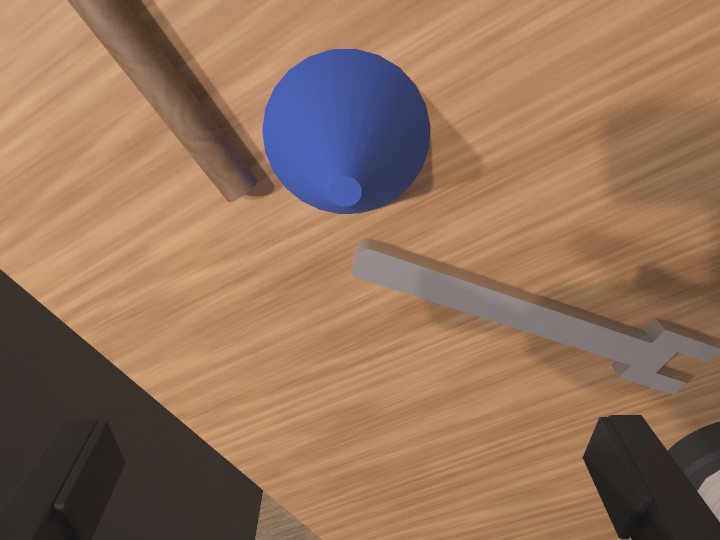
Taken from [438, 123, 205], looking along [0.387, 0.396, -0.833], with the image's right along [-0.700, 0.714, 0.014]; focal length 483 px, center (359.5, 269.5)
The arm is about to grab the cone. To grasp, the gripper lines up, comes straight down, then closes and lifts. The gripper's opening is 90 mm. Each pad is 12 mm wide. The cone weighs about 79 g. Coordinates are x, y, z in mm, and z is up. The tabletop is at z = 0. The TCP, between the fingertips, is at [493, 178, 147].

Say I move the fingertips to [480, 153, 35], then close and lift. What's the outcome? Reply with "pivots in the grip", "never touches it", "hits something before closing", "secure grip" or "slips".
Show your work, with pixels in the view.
Open fingertips: [202, 123] and [457, 122]
Their height above the table: 35 mm
Way in: clear.
The fingers overlap it by 9 mm from their tips.
They meet a corner or a slope.
That's too steep for friction to hold.
Answer: slips
